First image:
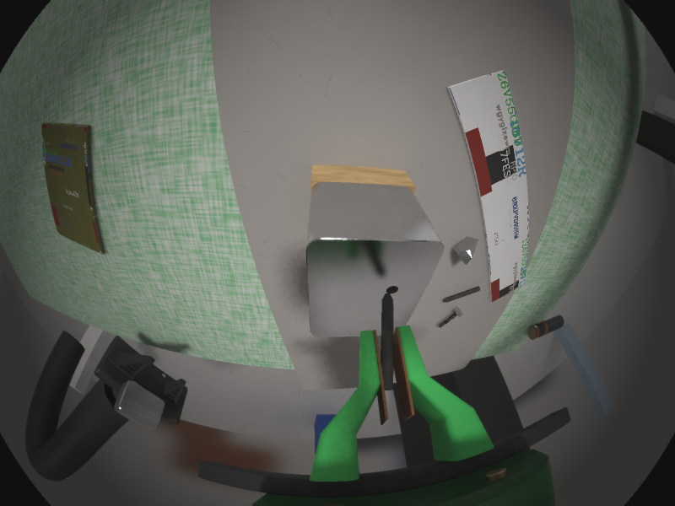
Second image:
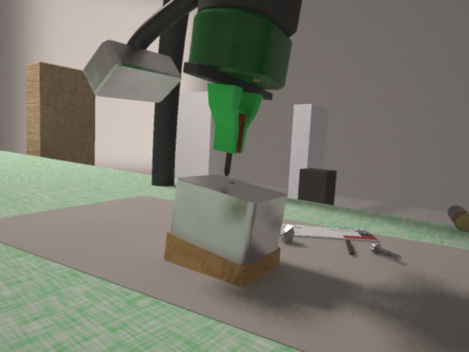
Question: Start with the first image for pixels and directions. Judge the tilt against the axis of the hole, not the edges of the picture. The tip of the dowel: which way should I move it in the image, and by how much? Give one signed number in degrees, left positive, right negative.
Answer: 10°
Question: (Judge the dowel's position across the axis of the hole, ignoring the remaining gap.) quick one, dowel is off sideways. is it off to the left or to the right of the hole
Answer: to the left
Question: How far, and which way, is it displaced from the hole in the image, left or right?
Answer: 2 mm left
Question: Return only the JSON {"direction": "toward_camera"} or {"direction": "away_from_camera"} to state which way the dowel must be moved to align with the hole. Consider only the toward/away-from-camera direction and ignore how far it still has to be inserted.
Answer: {"direction": "away_from_camera"}
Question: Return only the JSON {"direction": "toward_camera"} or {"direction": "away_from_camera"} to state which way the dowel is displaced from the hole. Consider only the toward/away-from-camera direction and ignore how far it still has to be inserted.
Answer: {"direction": "toward_camera"}
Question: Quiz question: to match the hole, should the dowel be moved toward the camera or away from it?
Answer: Away from it
